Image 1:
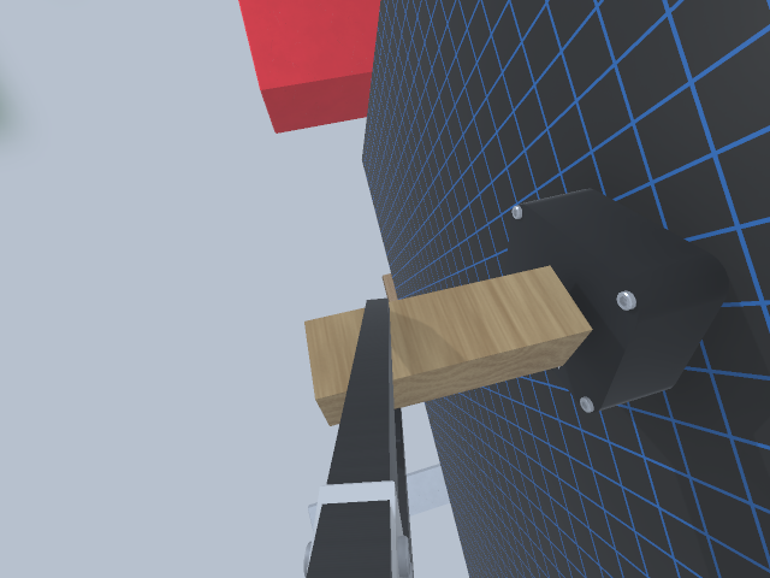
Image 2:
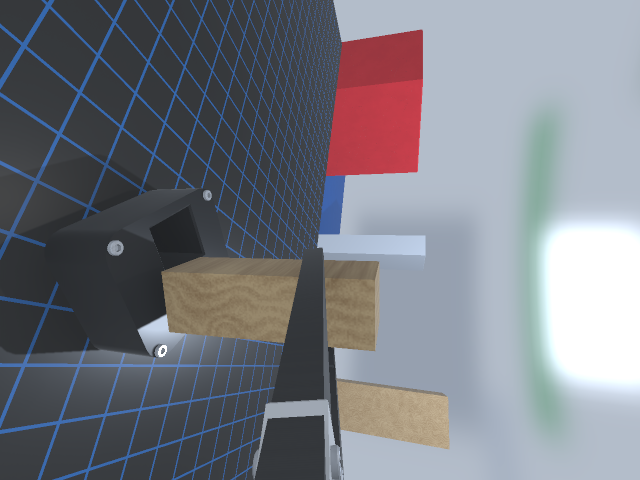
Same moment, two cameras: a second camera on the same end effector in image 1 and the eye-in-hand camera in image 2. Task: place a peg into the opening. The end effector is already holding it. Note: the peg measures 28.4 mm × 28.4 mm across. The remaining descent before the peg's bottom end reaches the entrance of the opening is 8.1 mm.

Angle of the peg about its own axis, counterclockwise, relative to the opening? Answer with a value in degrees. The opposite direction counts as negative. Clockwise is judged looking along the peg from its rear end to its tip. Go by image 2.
-16
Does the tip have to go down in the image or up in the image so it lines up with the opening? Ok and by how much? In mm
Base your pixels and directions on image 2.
up, 24.5 mm
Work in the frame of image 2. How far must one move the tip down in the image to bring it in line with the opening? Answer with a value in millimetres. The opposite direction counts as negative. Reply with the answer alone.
-24.5
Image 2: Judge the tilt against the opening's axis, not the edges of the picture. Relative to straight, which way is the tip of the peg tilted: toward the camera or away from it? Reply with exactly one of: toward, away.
toward
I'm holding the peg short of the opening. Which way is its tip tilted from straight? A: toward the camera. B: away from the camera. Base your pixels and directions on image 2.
A
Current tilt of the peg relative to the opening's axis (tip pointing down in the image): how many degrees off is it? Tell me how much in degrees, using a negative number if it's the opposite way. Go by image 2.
1
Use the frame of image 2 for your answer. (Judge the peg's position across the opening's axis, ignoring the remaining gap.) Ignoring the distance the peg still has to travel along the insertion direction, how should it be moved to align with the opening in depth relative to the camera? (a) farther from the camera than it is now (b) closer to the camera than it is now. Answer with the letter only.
a
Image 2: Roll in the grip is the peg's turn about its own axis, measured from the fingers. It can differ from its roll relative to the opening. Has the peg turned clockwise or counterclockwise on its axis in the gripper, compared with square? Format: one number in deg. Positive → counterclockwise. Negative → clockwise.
-22
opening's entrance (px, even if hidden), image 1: (544, 321)
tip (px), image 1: (556, 316)
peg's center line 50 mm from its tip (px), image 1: (431, 347)
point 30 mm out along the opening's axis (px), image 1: (482, 338)
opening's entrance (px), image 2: (180, 242)
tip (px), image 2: (185, 291)
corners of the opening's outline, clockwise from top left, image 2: (151, 228), (189, 206), (204, 253), (170, 281)
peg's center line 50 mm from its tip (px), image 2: (281, 297)
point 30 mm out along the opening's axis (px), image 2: (232, 243)
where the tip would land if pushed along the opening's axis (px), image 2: (172, 290)
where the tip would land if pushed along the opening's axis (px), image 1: (575, 311)
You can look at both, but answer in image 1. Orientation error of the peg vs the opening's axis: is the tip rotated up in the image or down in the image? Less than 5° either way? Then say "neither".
neither
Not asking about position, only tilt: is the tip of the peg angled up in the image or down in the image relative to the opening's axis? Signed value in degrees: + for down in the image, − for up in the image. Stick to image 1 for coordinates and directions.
2
